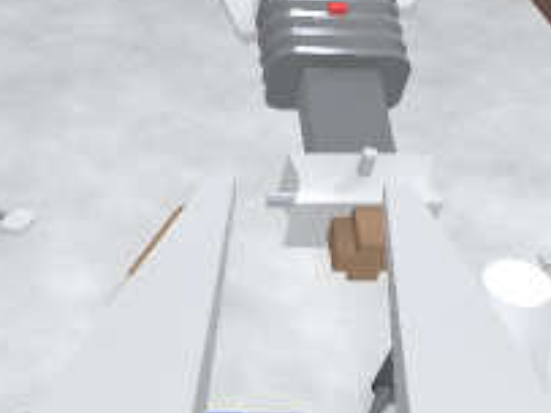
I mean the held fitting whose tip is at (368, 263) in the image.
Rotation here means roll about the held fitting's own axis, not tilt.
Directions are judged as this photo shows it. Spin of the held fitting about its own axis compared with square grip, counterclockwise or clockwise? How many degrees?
Clockwise, 16.4°

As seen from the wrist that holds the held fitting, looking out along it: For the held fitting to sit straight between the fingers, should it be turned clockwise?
Yes

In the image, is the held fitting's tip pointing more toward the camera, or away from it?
Toward

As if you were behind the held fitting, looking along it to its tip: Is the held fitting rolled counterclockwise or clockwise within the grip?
Counterclockwise
